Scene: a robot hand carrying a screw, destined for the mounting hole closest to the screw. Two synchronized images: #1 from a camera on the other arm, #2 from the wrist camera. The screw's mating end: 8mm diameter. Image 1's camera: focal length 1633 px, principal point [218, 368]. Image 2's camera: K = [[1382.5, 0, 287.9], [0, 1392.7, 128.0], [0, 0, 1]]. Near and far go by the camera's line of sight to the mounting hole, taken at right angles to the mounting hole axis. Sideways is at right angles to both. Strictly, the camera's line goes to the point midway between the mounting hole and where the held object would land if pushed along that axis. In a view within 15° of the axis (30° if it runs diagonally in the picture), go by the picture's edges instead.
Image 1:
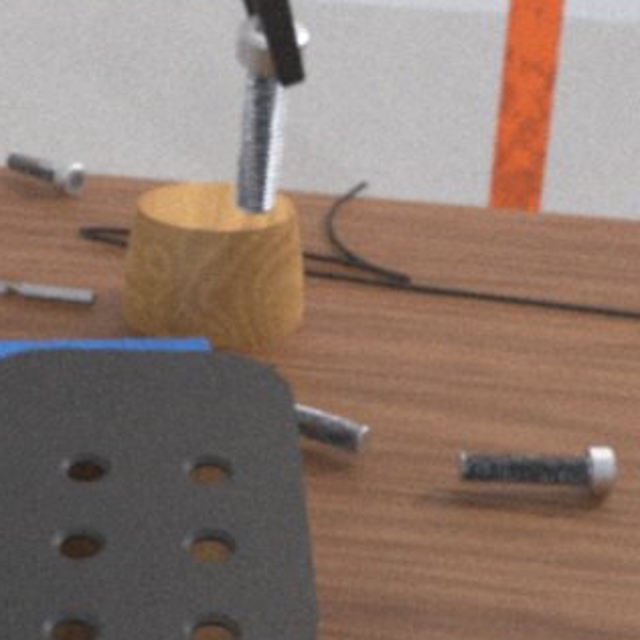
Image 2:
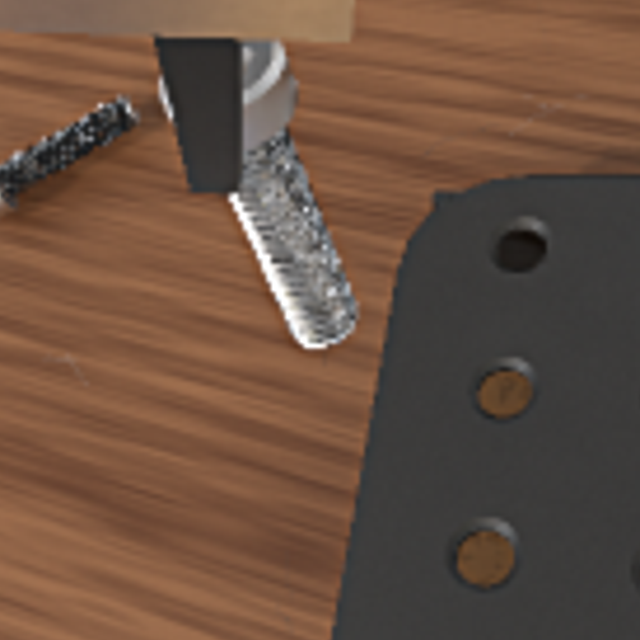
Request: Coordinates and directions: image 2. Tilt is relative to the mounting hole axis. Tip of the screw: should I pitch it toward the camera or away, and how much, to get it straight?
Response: Away, 7.9°
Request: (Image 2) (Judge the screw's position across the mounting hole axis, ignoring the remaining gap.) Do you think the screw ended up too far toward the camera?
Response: No
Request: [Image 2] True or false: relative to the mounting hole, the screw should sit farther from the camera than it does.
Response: False
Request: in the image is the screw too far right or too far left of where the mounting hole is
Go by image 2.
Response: too far left
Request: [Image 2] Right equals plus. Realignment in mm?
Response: 5 mm
